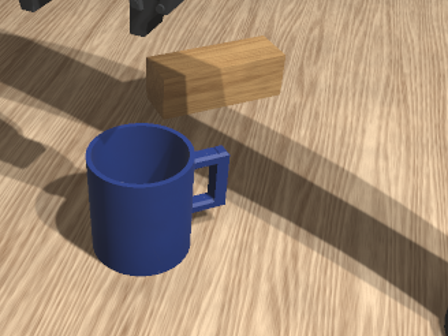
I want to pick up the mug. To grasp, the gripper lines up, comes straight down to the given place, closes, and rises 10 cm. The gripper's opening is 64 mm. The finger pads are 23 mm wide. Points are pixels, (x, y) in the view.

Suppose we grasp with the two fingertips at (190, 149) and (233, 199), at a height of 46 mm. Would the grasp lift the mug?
Yes.
